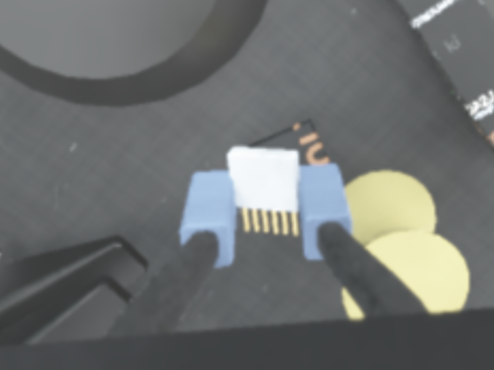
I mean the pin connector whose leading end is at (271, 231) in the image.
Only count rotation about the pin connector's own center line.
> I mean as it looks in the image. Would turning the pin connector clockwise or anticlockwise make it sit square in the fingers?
anticlockwise
